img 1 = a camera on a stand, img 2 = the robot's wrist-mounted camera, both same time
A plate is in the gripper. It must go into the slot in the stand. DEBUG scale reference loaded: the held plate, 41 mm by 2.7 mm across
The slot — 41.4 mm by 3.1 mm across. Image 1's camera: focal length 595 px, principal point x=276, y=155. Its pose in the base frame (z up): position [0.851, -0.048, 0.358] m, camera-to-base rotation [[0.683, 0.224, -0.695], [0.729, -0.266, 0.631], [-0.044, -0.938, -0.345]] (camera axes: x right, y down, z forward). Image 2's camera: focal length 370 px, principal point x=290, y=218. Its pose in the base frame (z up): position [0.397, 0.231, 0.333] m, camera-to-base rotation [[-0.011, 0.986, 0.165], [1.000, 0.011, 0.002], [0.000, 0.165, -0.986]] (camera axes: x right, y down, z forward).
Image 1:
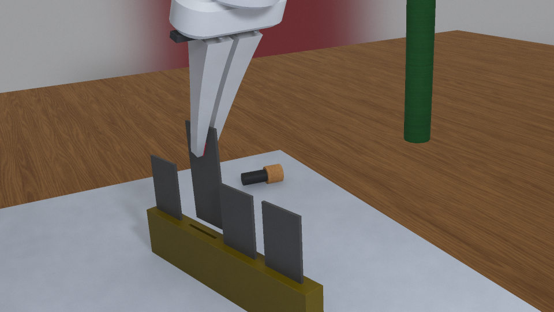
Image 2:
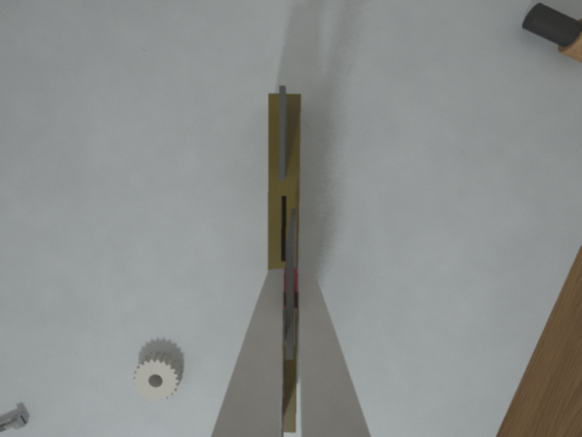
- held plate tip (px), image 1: x=211, y=223
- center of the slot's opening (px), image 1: x=202, y=231
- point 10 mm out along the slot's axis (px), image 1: x=201, y=221
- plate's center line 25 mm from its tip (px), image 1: x=208, y=198
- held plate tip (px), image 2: x=293, y=242
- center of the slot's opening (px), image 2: x=283, y=229
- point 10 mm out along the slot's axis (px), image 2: x=283, y=232
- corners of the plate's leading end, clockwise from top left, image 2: x=291, y=208, x=296, y=208, x=296, y=275, x=291, y=275
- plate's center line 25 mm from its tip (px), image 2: x=293, y=252
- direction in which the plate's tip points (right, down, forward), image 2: [0.02, -0.17, 0.99]
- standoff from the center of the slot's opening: 8 mm
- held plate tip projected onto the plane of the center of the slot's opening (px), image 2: x=293, y=239
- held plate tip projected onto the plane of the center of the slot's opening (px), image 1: x=212, y=230

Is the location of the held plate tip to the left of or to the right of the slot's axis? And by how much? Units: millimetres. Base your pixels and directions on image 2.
6 mm right

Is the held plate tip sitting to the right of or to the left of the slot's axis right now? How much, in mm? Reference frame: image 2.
6 mm right

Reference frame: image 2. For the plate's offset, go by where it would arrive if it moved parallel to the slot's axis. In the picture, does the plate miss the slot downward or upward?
It misses downward in the picture.

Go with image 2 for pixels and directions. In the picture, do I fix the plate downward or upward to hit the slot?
Fix it upward in the picture.

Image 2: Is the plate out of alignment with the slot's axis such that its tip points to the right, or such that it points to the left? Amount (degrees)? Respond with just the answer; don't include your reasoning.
1° right

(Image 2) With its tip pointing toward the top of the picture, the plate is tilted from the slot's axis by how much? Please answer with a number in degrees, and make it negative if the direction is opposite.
0
